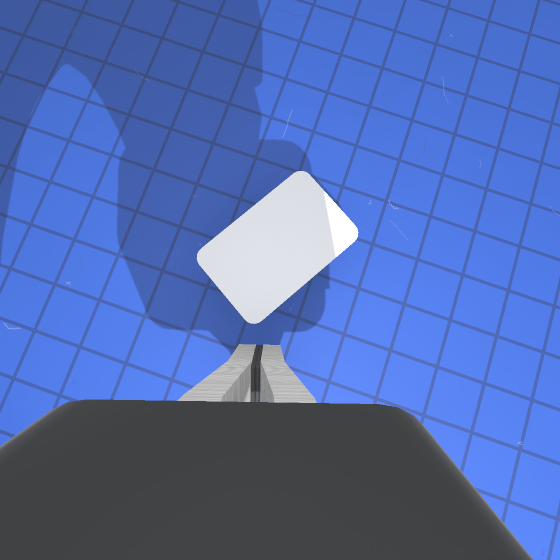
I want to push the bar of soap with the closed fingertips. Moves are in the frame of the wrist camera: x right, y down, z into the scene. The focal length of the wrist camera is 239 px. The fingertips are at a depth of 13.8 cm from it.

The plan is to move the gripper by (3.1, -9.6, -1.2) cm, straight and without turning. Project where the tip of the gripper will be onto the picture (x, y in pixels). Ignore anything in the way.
(316, 187)

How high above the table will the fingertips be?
2.7 cm

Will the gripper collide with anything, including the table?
Yes.
